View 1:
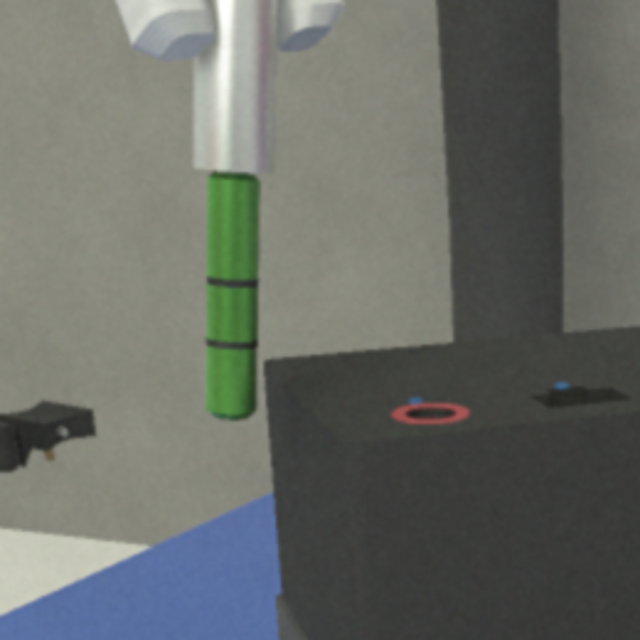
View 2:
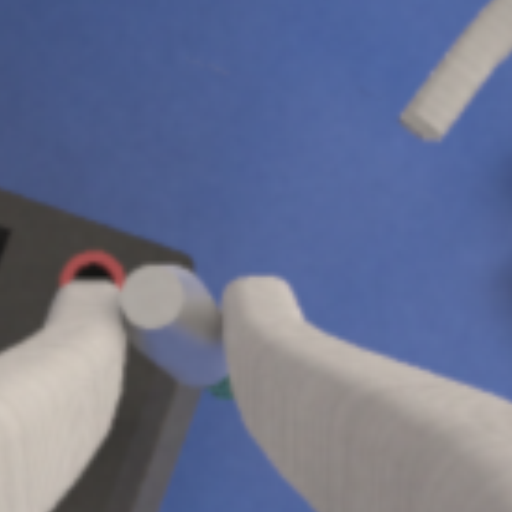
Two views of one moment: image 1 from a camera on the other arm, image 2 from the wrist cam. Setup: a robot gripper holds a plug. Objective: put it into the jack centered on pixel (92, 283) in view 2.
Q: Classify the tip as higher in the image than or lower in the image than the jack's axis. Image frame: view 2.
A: lower

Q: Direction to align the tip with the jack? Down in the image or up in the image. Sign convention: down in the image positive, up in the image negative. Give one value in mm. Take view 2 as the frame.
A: -14.9

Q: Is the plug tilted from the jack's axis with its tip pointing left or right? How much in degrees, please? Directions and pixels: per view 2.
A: right, 7°

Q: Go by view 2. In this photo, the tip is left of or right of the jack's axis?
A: right
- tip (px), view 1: (231, 417)
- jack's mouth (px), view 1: (430, 413)
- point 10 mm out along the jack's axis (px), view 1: (428, 336)
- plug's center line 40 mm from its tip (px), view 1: (235, 82)
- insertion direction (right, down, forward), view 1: [0.01, 0.92, 0.40]
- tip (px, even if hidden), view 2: (228, 380)
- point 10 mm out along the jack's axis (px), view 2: (84, 268)
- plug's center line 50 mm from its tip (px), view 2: (172, 319)
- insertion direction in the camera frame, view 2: [0.03, 0.26, 0.96]
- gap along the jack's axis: 0.4 mm
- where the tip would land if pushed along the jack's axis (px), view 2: (228, 380)
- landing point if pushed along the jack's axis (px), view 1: (231, 420)
